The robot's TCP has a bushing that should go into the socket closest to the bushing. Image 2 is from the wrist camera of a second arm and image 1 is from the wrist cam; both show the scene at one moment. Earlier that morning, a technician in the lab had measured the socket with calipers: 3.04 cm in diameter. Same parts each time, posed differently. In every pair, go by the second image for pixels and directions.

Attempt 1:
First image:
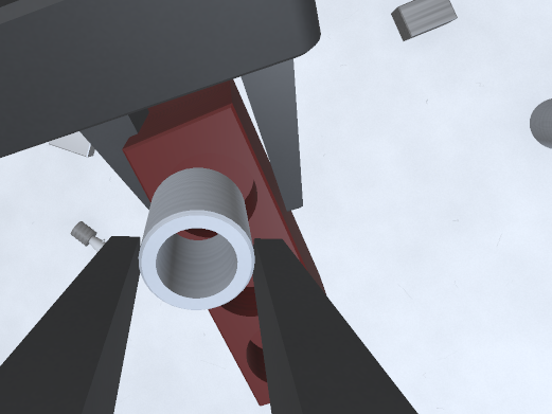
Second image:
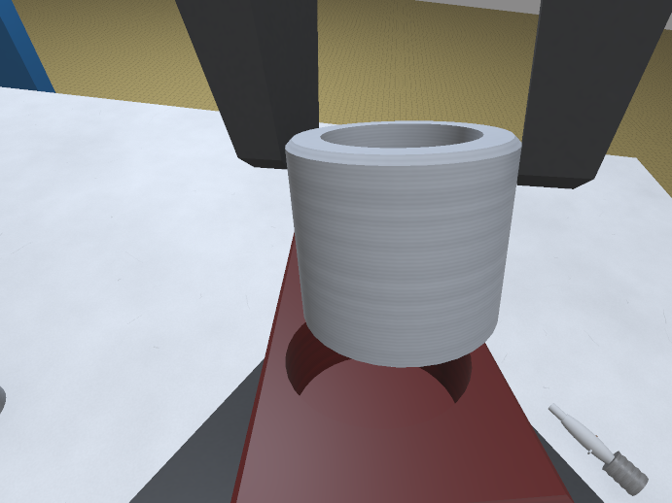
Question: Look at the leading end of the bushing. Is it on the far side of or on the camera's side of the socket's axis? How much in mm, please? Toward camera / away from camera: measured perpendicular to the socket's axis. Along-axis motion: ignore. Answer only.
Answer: camera's side, 2.2 mm

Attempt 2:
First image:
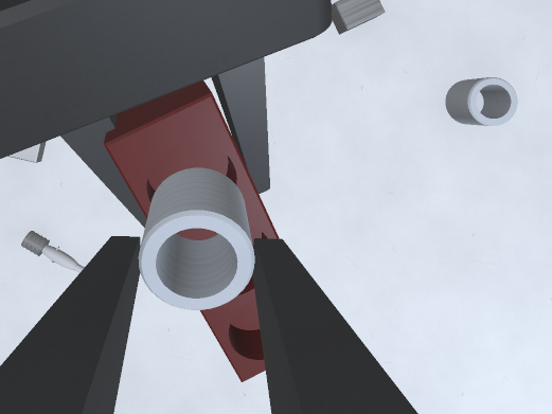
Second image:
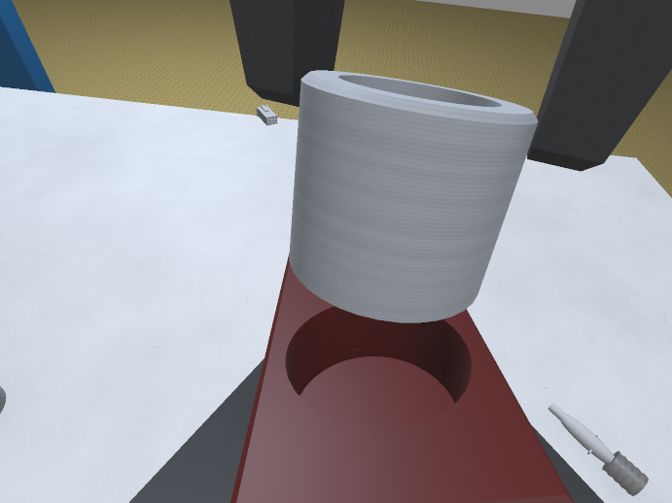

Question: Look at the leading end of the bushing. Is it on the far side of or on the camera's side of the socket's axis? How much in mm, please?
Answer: far side, 0.3 mm

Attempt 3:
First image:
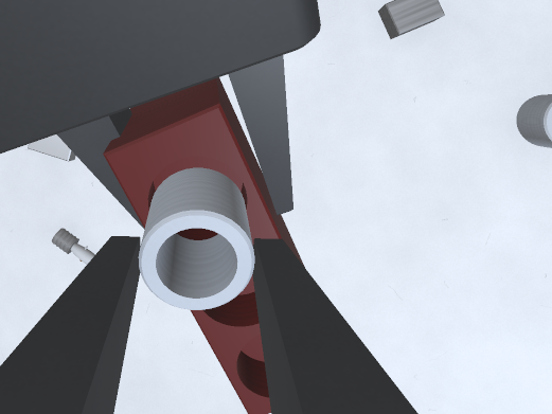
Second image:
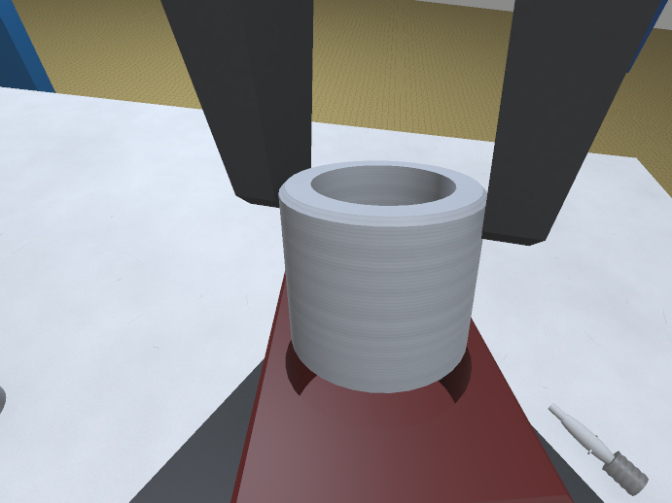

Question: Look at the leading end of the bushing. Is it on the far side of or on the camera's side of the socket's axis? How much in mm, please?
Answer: far side, 0.4 mm

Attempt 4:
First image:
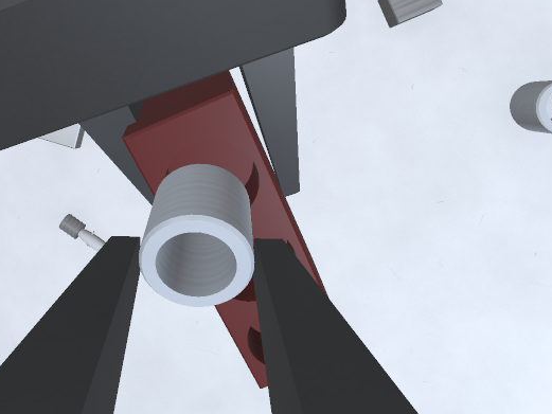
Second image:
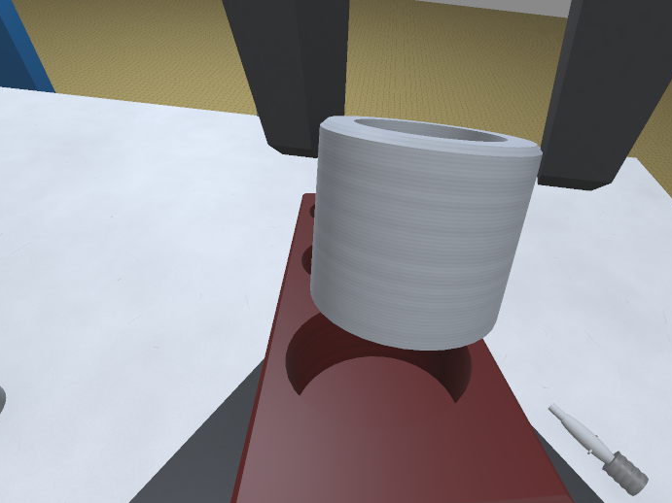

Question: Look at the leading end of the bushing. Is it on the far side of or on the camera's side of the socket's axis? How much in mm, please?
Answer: camera's side, 0.1 mm

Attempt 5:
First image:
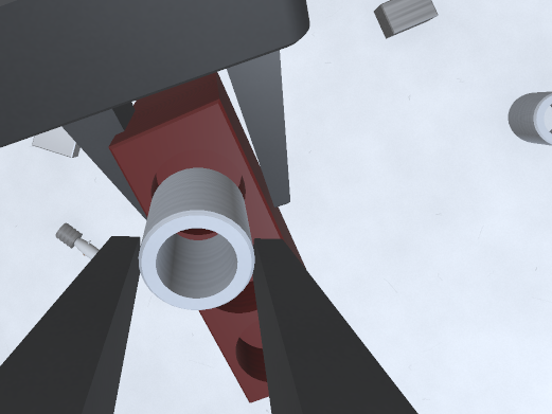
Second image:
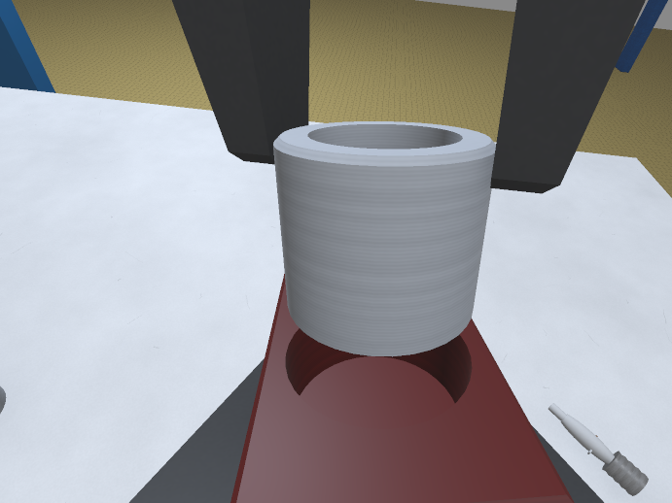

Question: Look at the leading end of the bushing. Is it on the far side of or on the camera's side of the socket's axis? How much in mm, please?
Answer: 0.0 mm
